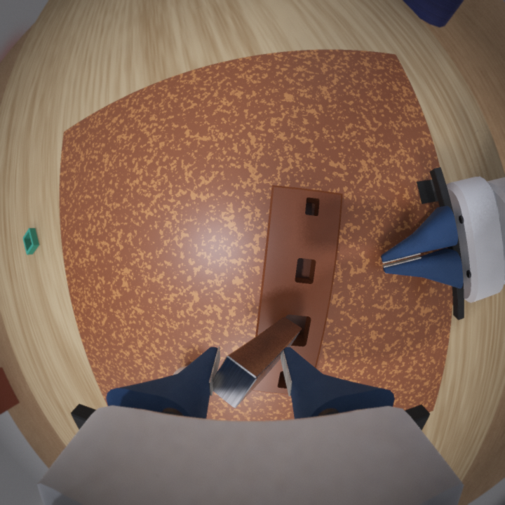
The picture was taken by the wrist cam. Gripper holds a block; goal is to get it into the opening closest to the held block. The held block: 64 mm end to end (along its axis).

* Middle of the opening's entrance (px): (296, 331)
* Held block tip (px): (285, 334)
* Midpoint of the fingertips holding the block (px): (250, 353)
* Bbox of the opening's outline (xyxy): [281, 314, 311, 346]
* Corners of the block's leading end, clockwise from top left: (283, 316), (302, 328), (286, 351), (269, 339)
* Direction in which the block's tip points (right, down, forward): [0.42, 0.04, 0.91]
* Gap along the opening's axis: 7.6 mm
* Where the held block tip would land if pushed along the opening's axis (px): (285, 329)
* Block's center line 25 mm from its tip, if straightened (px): (285, 354)

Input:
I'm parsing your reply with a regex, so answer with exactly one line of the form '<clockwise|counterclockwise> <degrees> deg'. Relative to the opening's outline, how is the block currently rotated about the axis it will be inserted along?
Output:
clockwise 22 deg

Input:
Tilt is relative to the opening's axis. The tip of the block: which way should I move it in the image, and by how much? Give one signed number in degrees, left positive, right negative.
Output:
17°

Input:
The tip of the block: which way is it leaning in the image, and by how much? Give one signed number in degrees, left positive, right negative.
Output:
-17°

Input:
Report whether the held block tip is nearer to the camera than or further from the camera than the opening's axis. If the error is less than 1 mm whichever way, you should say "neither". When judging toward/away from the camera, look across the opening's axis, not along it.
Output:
Nearer

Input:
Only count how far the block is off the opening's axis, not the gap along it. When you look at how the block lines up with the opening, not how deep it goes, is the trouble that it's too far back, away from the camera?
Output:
No

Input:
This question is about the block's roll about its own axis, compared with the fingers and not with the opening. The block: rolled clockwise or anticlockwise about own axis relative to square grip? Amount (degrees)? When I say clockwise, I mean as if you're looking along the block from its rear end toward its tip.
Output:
29° clockwise

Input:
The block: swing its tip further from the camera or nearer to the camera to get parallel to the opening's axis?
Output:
Nearer

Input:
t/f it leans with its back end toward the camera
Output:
true
